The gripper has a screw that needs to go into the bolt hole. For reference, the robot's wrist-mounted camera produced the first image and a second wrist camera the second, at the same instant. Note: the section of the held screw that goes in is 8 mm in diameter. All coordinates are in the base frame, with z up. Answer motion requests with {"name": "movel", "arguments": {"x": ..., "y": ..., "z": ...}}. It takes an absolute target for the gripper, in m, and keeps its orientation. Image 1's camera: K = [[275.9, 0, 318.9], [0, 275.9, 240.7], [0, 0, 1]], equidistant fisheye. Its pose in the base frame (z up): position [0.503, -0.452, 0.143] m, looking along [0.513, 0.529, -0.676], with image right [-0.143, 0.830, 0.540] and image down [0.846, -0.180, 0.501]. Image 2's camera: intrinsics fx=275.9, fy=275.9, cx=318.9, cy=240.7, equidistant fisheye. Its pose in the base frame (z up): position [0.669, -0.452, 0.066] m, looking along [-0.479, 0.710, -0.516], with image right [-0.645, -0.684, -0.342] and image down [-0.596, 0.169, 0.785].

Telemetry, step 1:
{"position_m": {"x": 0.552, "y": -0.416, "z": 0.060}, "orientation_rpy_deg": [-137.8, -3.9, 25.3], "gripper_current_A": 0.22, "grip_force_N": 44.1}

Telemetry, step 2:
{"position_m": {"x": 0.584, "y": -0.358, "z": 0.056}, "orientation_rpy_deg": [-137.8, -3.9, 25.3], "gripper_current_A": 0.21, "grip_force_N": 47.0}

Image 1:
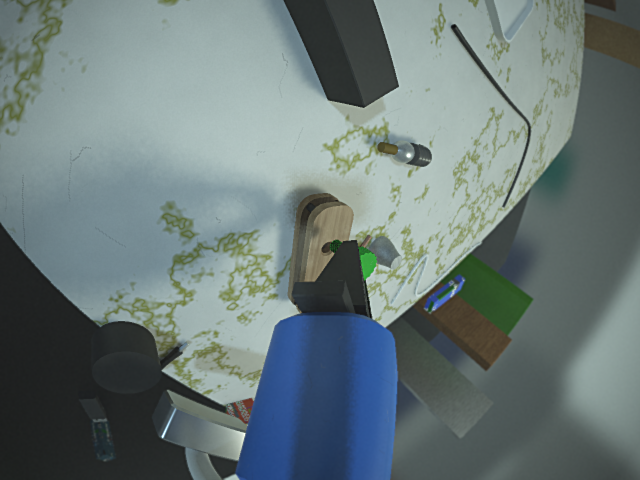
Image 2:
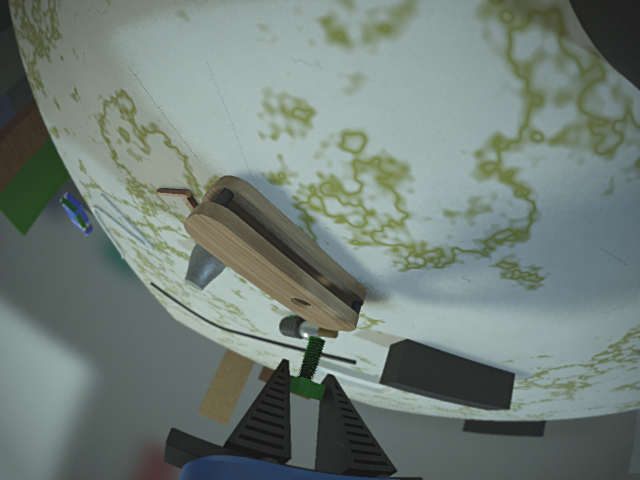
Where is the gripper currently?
{"x": 0.584, "y": -0.358, "z": 0.056}
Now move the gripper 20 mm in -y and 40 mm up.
{"name": "movel", "arguments": {"x": 0.584, "y": -0.378, "z": 0.096}}
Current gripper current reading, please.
0.21 A
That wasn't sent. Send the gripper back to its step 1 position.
{"name": "movel", "arguments": {"x": 0.552, "y": -0.416, "z": 0.060}}
